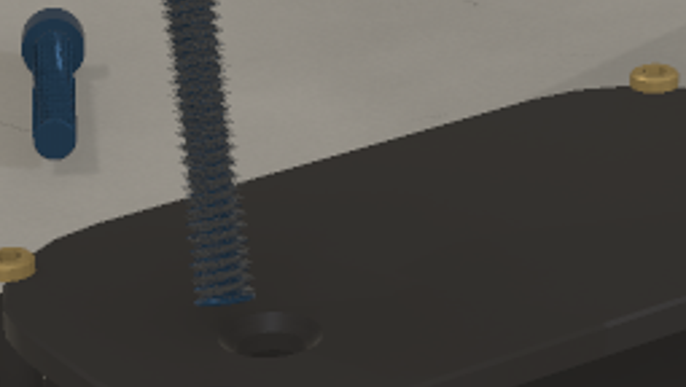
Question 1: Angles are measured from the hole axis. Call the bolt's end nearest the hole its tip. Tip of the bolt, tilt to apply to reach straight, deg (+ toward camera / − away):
-20°
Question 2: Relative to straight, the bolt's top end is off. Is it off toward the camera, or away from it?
away
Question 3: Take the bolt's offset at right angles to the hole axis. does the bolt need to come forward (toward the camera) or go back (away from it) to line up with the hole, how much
forward, 2.6 mm
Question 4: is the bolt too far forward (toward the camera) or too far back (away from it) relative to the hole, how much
too far back, 2.6 mm
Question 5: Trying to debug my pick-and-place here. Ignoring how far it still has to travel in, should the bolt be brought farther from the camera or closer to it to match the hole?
Closer
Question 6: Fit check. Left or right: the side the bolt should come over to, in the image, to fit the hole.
Right
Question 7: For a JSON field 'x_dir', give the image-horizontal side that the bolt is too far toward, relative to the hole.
left
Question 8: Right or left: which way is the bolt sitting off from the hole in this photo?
left
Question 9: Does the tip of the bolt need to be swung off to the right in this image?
No.
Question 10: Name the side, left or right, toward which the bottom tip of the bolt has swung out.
right
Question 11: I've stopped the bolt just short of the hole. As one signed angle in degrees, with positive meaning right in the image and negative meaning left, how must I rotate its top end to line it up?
4°
